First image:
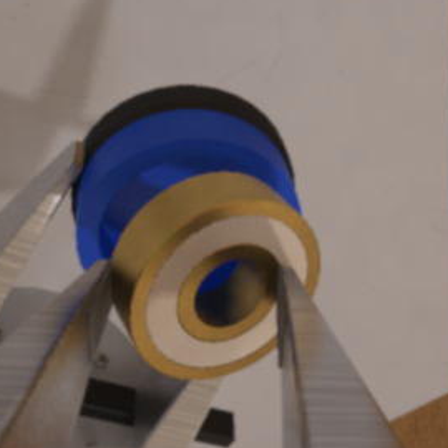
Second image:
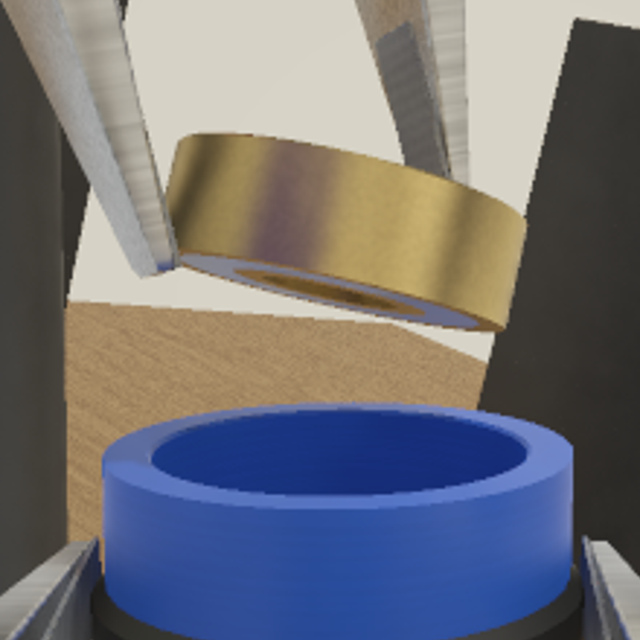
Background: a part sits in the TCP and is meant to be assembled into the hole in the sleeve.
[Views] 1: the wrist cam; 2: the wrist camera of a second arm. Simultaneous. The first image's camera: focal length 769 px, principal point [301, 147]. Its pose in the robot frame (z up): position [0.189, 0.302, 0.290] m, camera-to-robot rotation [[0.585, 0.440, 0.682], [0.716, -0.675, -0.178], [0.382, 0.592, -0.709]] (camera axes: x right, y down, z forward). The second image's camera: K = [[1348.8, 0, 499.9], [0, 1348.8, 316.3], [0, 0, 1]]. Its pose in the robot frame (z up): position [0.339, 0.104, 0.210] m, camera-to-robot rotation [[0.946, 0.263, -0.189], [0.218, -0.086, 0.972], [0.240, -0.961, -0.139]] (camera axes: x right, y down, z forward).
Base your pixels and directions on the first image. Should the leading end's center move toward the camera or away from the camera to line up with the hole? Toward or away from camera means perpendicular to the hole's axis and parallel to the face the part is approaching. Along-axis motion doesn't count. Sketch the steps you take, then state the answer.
The first image: leading end at [205, 261], hole at [192, 236]
The second image: leading end at [330, 292], hole at [342, 446]
Let g be the gap along the axis, d the offset away from the first image's camera, and s the offset to the right in the first image
s ≈ 1.9 mm
In the first image it looks 5.4 mm out along the axis: 0.61 g + 0.8 d - 0.01 s = 5.4
In the second image it looks 17.0 mm out along the axis: 0.97 g - 0.19 d + 0.12 s = 17.0
Solving: g = 16.2 mm, d = -5.6 mm
Answer: Away

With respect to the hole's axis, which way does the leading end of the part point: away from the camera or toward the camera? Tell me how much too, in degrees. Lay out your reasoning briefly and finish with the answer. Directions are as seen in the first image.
Leading end at [205, 261]
10 mm back along its center line: [226, 287]
If it were straight, that would be at [211, 294]
The difference has a component of 2.1 px toward the camera
At about 3.98 px/mm, that's 2.1 / 3.98 = 0.5 mm
Its rear end leans asin(0.5 / 10) = 3° that way, so its leading end points away from the camera
Answer: Away, 3°

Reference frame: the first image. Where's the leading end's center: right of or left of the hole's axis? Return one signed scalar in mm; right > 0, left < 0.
1.9

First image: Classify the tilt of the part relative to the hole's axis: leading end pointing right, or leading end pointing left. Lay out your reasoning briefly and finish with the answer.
Leading end at [205, 261]
10 mm back along its center line: [226, 287]
If it were straight, that would be at [211, 294]
The difference has a component of 15.3 px right
At about 5.29 px/mm, that's 15.3 / 5.29 = 2.9 mm
Its rear end leans asin(2.9 / 10) = 17° that way, so its leading end points left
Answer: Left
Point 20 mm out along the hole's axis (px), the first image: [202, 296]
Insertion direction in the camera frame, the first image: [-0.22, -0.50, 0.84]
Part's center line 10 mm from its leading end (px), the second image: [350, 205]
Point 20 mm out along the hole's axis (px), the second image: [342, 262]
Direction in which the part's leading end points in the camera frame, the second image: [-0.21, 0.97, -0.10]
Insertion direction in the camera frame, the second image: [-0.01, 0.99, 0.13]
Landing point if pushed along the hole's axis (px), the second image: [330, 435]
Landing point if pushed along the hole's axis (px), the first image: [197, 214]
